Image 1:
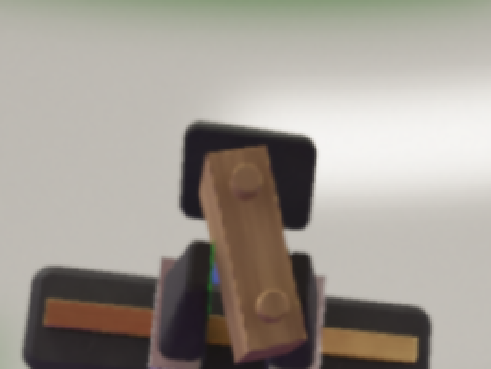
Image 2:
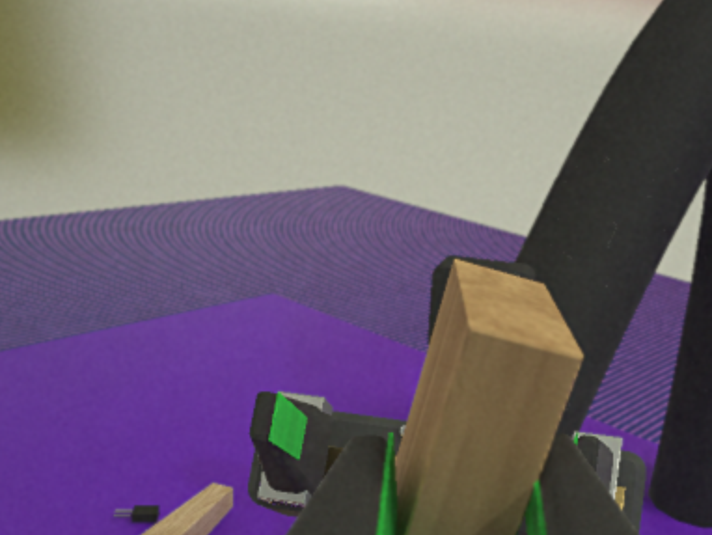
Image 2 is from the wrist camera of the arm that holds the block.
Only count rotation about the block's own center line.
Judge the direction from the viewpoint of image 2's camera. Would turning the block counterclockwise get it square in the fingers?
yes
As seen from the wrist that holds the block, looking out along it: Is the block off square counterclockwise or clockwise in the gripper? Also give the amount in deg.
clockwise, 17.1 degrees
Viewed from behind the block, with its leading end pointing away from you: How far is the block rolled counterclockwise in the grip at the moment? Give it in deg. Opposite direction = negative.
-17.1
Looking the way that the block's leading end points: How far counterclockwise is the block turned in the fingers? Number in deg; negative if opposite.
-17.1
